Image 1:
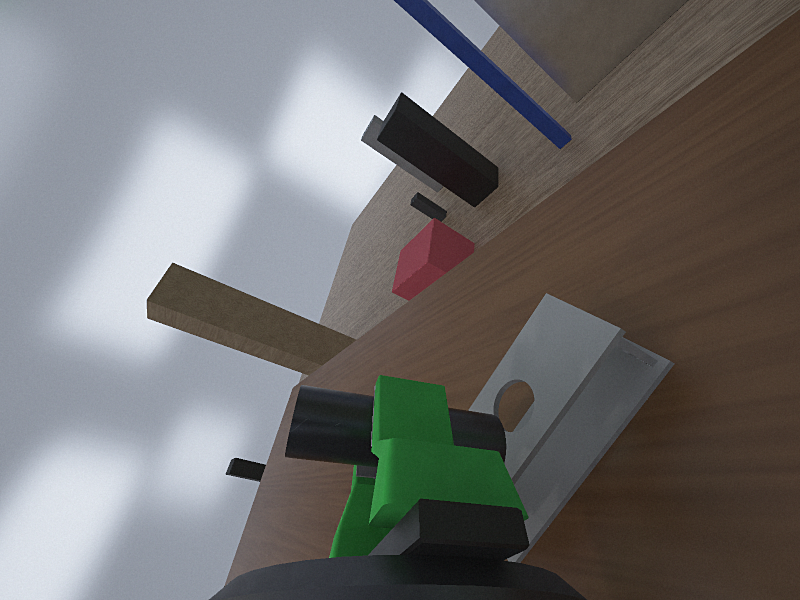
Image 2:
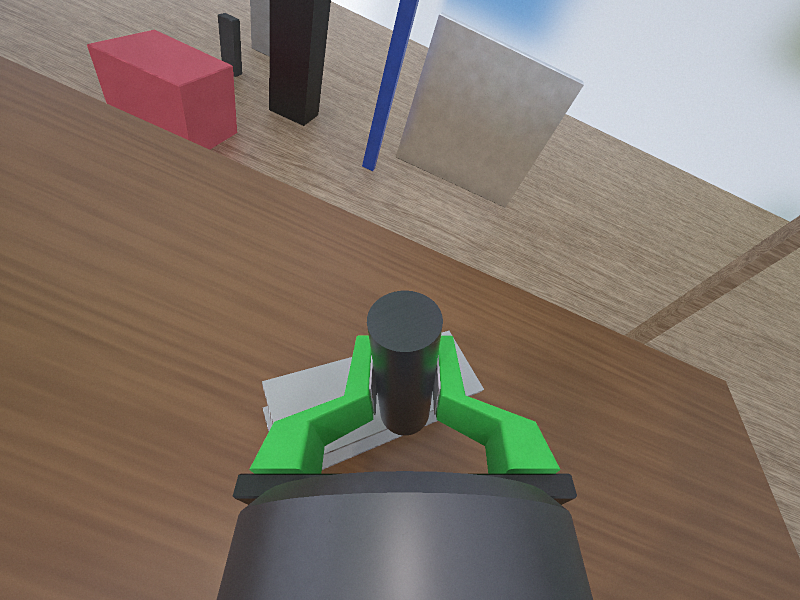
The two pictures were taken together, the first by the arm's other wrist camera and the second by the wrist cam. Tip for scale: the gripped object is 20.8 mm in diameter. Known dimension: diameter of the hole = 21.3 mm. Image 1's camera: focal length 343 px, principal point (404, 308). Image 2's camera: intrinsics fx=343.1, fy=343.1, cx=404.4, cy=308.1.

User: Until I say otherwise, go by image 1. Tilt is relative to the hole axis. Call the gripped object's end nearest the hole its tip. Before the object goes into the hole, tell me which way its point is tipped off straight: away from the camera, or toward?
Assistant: Toward
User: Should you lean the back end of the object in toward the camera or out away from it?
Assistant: toward
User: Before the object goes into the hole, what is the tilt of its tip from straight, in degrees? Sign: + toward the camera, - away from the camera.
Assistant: +14°
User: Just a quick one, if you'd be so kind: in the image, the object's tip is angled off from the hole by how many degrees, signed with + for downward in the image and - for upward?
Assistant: -11°
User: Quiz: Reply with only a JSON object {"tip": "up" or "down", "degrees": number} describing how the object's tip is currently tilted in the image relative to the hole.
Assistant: {"tip": "up", "degrees": 11}
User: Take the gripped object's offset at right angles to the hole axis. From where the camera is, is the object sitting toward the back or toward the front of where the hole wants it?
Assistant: front
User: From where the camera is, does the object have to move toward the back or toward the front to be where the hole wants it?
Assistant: back
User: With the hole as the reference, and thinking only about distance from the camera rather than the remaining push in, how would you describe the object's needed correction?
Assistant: Further from the camera
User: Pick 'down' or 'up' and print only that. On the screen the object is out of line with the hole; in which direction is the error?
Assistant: down
